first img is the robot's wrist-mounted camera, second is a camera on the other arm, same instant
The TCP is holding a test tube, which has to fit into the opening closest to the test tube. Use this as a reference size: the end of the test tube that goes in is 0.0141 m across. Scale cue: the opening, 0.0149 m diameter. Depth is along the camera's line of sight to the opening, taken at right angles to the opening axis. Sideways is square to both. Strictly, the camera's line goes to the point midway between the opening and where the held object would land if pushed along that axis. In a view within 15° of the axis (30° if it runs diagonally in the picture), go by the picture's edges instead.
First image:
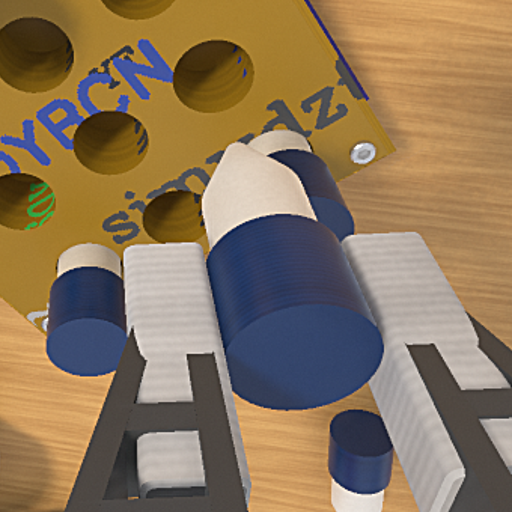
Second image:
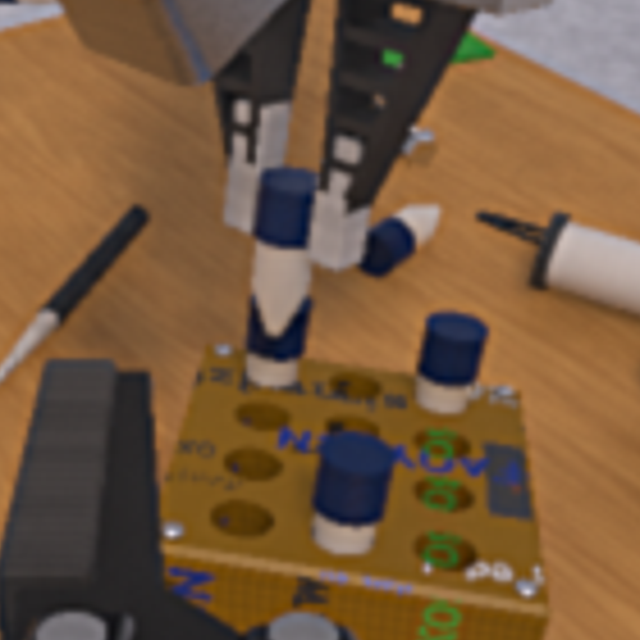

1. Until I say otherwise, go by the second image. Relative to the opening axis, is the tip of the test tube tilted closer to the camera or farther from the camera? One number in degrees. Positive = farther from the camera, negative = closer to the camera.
0
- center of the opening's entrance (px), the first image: (213, 77)
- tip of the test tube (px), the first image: (236, 152)
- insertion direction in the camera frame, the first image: [0.01, -0.58, 0.82]
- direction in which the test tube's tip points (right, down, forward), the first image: [0.00, -0.58, 0.82]
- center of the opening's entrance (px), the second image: (262, 416)
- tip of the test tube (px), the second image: (273, 331)
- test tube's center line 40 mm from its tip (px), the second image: (294, 182)
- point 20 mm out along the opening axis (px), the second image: (271, 349)
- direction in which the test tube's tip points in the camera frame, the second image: [-0.08, 0.85, 0.52]
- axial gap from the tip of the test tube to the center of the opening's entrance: 25.2 mm
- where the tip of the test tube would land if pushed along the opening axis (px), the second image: (262, 416)
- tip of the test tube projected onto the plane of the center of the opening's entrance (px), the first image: (213, 77)

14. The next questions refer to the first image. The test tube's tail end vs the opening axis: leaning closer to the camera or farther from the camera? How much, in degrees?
0 degrees
